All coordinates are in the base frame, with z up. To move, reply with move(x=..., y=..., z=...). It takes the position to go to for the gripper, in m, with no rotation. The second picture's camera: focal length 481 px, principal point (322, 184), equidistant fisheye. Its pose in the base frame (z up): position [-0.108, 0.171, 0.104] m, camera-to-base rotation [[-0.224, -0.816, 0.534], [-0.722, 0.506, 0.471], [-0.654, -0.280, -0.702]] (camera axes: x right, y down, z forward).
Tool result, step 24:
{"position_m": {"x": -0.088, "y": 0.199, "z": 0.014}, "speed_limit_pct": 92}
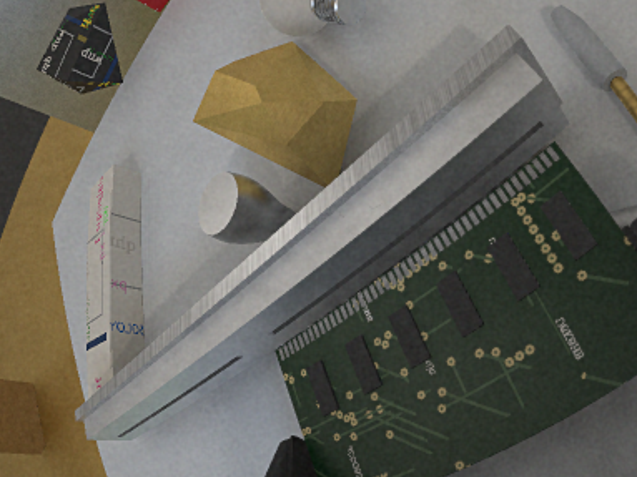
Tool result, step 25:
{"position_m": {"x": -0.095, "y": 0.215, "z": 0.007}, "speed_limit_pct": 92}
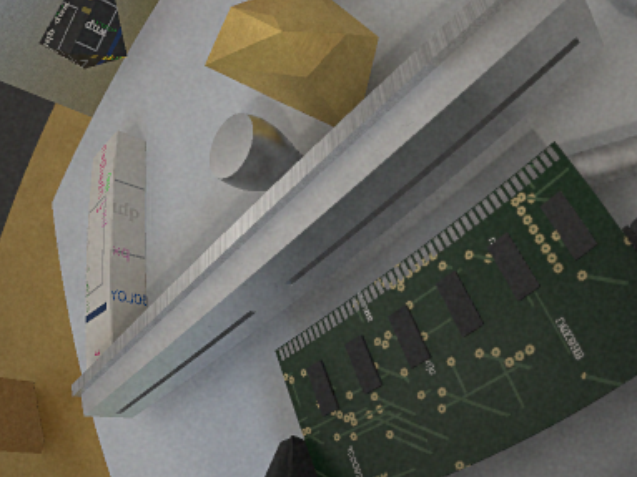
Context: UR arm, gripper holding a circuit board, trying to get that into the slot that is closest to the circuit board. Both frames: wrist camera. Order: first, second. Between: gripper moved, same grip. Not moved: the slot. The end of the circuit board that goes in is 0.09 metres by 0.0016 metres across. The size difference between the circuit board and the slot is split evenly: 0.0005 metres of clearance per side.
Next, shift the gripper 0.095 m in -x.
move(x=-0.190, y=0.215, z=0.007)
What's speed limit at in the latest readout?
92%
